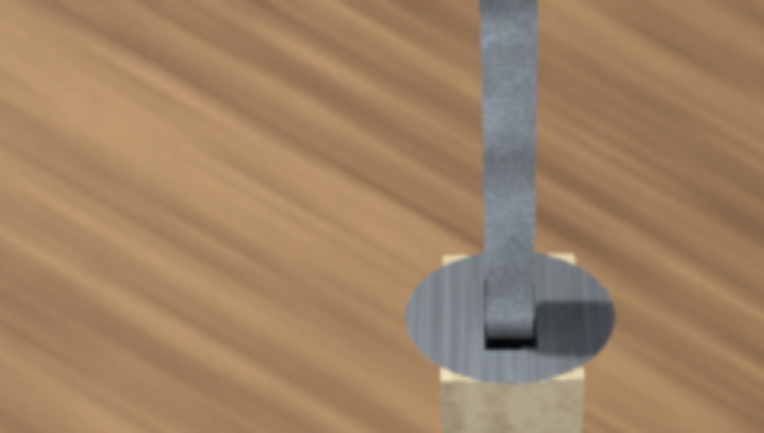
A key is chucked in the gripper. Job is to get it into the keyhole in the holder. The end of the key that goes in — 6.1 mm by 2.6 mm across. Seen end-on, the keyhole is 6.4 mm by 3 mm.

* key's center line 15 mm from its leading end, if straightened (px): (509, 85)
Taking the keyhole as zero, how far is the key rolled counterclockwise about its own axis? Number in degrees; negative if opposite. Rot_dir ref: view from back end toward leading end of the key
-2
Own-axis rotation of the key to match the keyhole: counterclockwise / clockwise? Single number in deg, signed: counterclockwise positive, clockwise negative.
2
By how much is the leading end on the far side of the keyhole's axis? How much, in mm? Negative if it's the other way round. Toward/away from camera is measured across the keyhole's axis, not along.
-1.4
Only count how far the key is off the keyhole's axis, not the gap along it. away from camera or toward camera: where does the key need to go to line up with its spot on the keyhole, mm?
away from camera, 1.4 mm
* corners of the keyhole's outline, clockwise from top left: (484, 280), (534, 279), (537, 350), (484, 350)
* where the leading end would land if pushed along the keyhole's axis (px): (509, 329)
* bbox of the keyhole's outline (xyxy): [484, 279, 537, 350]
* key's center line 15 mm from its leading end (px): (509, 84)
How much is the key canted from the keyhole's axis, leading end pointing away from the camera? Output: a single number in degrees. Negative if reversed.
0
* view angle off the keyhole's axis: 52°
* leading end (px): (509, 327)
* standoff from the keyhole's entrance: 0.2 mm
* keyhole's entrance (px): (510, 314)
